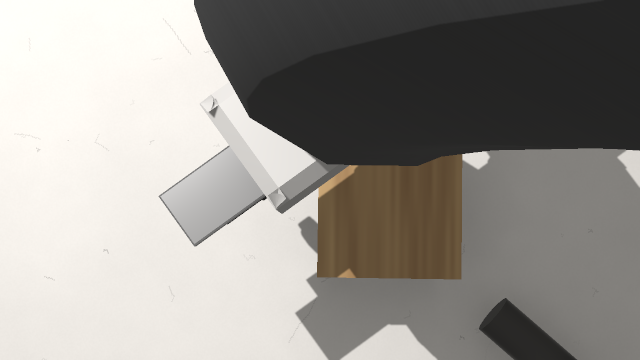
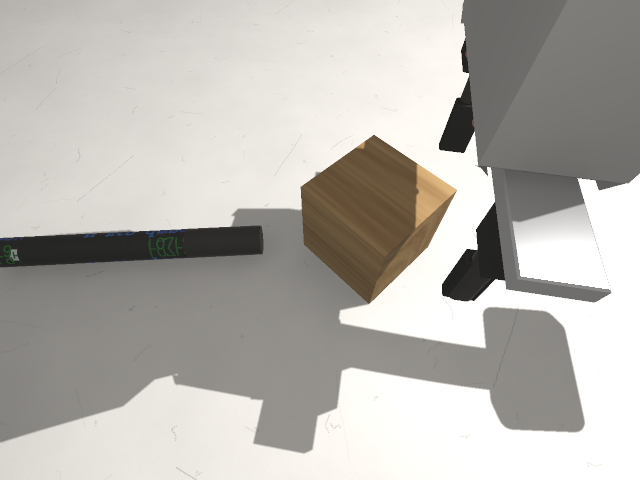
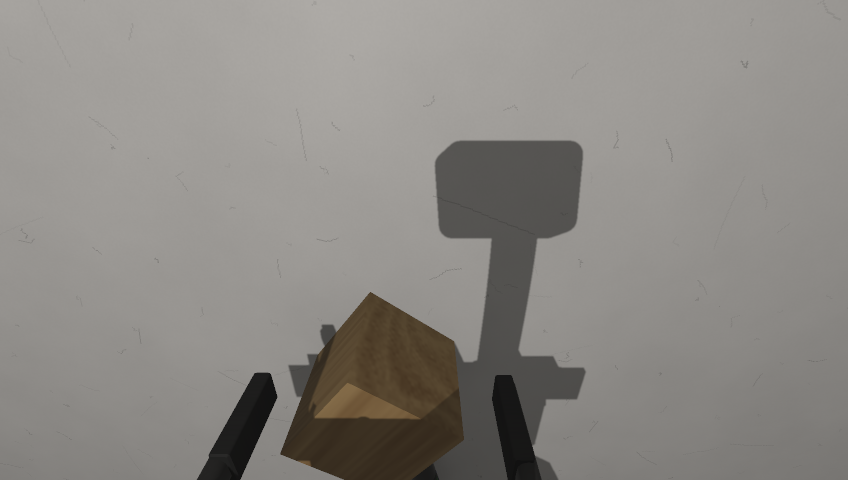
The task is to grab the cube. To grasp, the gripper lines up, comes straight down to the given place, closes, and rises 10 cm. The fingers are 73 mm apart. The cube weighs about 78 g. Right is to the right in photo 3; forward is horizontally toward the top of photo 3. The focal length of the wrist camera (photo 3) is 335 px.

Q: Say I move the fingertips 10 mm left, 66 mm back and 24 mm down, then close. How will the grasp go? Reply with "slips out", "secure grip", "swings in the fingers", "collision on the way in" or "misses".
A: slips out
